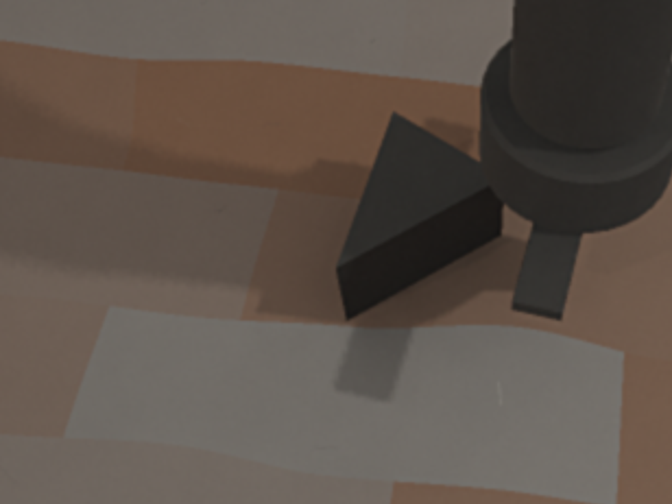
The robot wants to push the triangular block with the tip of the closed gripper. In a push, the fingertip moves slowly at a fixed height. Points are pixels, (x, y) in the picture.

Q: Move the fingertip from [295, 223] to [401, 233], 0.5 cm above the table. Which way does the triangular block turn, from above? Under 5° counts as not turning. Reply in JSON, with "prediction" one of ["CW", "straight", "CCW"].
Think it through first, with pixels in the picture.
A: In the picture, it goes mostly right.
The center of mass is at [414, 213]. Projected to the push's height, it's at [416, 234].
The push's line passes through the center of mass.
Pushing right, through the center of mass, slides it with almost no turn.
Answer: {"prediction": "straight"}
